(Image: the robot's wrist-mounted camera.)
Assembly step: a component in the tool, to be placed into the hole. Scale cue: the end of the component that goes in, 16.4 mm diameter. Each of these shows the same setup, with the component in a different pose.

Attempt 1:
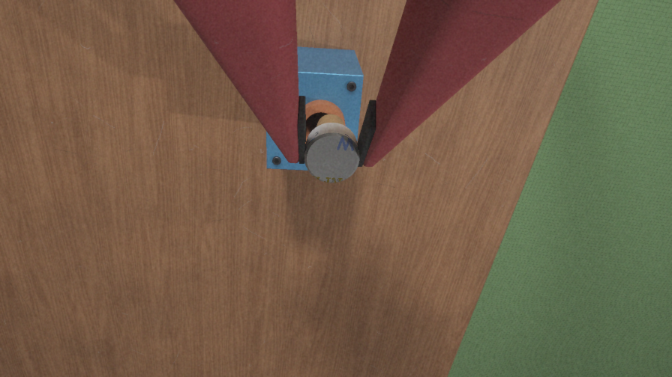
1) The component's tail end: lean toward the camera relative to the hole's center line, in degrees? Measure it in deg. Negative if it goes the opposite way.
0

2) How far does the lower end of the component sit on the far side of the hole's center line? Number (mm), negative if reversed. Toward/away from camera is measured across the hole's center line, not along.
-1

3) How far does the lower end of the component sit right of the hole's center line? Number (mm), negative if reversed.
5
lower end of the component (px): [330, 127]

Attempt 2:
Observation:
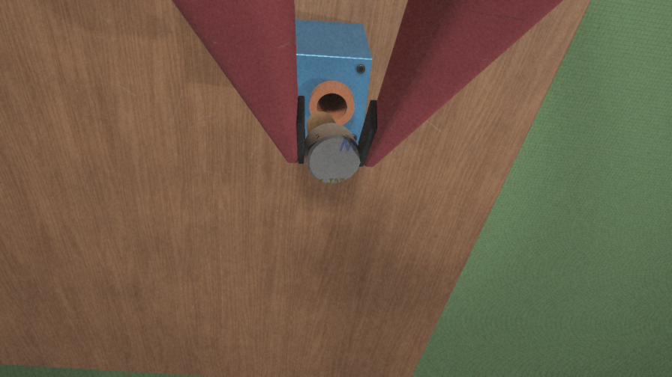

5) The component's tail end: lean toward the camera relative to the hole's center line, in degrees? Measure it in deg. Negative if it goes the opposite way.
5

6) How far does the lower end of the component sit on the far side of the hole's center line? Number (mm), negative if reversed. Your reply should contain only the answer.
-3

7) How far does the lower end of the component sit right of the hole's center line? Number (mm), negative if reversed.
-6
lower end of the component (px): [320, 124]
